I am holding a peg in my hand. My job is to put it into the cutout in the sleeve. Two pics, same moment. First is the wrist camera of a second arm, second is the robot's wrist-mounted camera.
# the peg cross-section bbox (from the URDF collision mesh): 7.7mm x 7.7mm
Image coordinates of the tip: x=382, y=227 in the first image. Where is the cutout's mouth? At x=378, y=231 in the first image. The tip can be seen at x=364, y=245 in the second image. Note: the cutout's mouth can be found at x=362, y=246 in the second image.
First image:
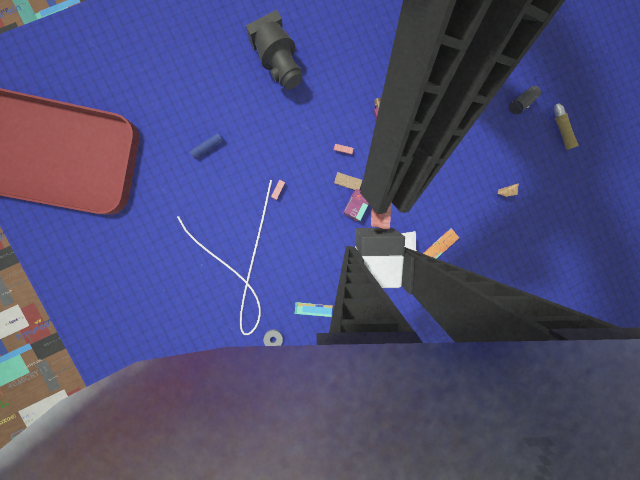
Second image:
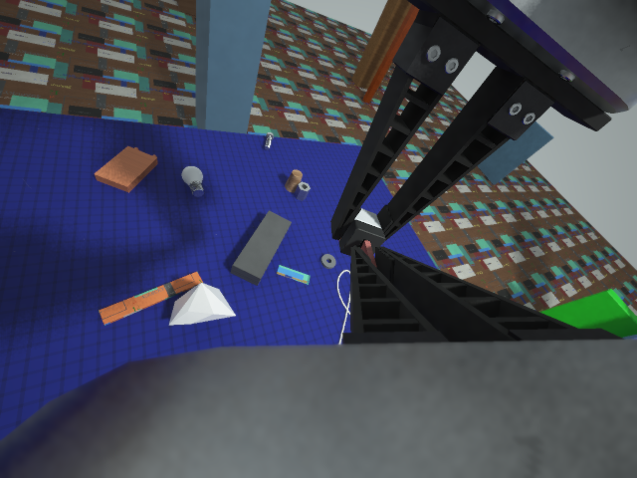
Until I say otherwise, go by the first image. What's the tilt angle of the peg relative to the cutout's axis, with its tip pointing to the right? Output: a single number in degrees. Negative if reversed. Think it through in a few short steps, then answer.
Tip at x=382, y=227
10 mm back along its center line: x=383, y=204
If it were straight, that would be at x=383, y=204
The difference has a component of 0.4 px to the right
At about 2.37 px/mm, that's 0.4 / 2.37 = 0.2 mm
Its back end leans asin(0.2 / 10) = 1° that way, so its tip points to the left
Answer: -1
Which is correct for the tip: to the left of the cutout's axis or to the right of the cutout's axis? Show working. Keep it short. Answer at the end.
Tip at x=382, y=227, cutout at x=378, y=231
Gap along the axis ≈ 2.6 mm
Pushed straight in, it lands at x=382, y=233
Its miss has a component of 3.4 px to the right
Scale that way ≈ 2.27 px/mm
Offset = 3.4 / 2.27 = 1.5 mm
Answer: Right
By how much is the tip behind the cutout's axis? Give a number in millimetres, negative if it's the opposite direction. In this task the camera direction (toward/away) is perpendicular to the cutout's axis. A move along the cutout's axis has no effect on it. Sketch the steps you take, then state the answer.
The first image: tip at x=382, y=227, cutout at x=378, y=231
The second image: tip at x=364, y=245, cutout at x=362, y=246
Let g be the gap along the axis, d the offset away from the first image's camera, and s the offset to the right in the first image
s ≈ 1.5 mm
In the first image it looks 2.1 mm out along the axis: 0.98 g + 0.22 d = 2.1
In the second image it looks 1.0 mm across the axis (right is positive): -0.84 d - 0.54 s = 1.0
Solving: g = 2.6 mm, d = -2.2 mm
Answer: -2.2
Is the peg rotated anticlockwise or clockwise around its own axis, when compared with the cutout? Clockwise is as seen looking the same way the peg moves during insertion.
Anticlockwise
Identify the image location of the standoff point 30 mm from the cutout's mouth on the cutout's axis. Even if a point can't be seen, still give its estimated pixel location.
x=382, y=163
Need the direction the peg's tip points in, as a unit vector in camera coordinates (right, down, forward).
[-0.01, 0.97, 0.24]
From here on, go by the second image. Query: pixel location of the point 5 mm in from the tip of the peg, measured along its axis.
x=366, y=252
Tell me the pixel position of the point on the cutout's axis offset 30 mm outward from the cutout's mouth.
x=375, y=289
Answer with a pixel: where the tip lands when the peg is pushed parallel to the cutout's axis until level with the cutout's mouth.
x=363, y=242
